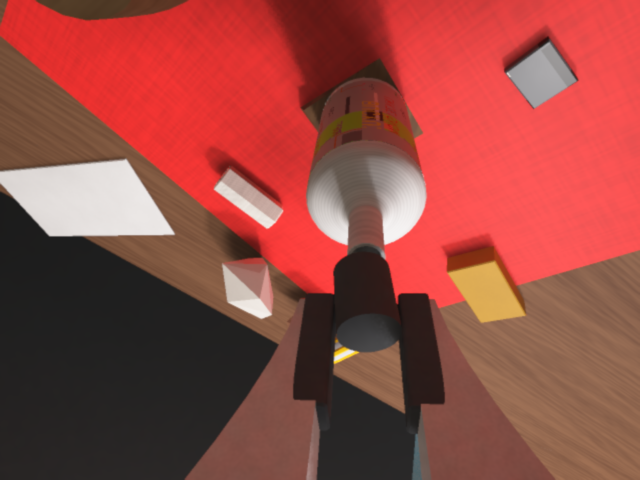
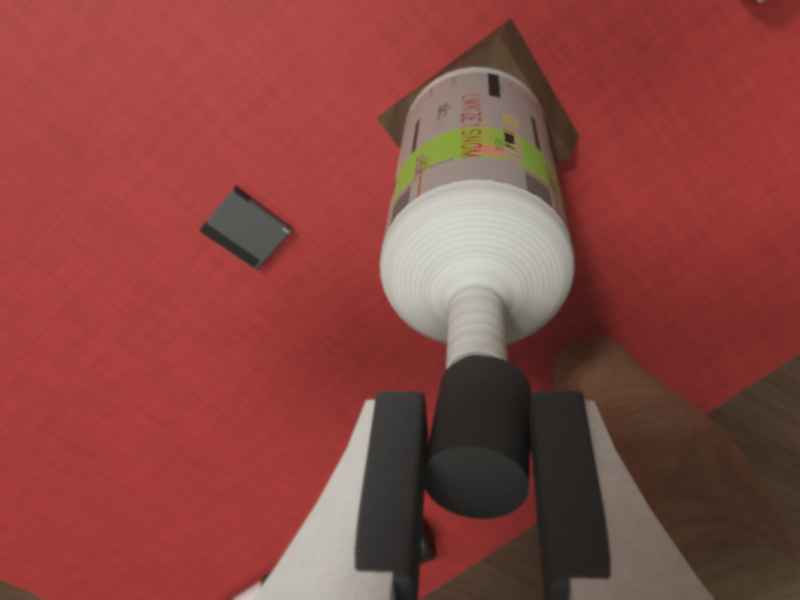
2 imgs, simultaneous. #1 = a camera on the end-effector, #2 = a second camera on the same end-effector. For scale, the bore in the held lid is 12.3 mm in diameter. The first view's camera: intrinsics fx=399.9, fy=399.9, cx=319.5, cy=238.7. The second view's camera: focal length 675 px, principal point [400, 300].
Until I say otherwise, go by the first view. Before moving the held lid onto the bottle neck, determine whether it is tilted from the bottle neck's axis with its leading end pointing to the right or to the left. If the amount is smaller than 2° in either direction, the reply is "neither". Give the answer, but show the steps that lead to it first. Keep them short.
Leading end at [361, 271]
10 mm back along its center line: [364, 300]
If it were straight, that would be at [361, 299]
The difference has a component of 3.7 px to the right
At about 4.1 px/mm, that's 3.7 / 4.1 = 0.9 mm
Its tail end leans asin(0.9 / 10) = 5° that way, so its leading end points to the left
Final answer: left
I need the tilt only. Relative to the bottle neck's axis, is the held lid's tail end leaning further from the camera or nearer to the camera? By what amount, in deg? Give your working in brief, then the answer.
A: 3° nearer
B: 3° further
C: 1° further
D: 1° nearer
Leading end at [361, 271]
10 mm back along its center line: [364, 300]
If it were straight, that would be at [361, 299]
The difference has a component of 1.8 px further from the camera
At about 2.82 px/mm, that's 1.8 / 2.82 = 0.6 mm
Its tail end leans asin(0.6 / 10) = 3° that way, so its leading end points nearer to the camera
Final answer: B
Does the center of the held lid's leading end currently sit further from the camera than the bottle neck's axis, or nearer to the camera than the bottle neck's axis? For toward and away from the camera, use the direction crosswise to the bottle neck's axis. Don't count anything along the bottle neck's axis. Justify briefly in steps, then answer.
The first view: leading end at [361, 271], bottle neck at [366, 258]
The second view: leading end at [485, 390], bottle neck at [476, 373]
Let g be the gap along the axis, d the offset away from the first view's camera, and s the offset to the right in the first view
s ≈ -1.3 mm
In the first view it looks 3.4 mm out along the axis: 0.66 g + 0.76 d + 0.01 s = 3.4
In the second view it looks 2.7 mm out along the axis: 0.69 g - 0.72 d = 2.7
Solving: g = 4.5 mm, d = 0.6 mm
Final answer: further
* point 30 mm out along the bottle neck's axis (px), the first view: [367, 350]
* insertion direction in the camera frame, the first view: [0.08, -0.62, 0.78]
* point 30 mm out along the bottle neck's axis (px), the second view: [478, 529]
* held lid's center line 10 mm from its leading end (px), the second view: [480, 434]
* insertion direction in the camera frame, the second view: [0.08, -0.61, 0.79]
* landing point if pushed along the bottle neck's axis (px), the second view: [484, 370]
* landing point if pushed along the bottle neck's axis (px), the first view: [361, 260]
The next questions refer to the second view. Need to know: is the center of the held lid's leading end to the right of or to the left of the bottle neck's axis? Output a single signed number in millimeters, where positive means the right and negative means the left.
1.3
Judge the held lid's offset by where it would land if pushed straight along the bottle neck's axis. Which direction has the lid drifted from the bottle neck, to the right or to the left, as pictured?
It has drifted to the right.
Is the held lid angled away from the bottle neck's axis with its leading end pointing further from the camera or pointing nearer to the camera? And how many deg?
4° further
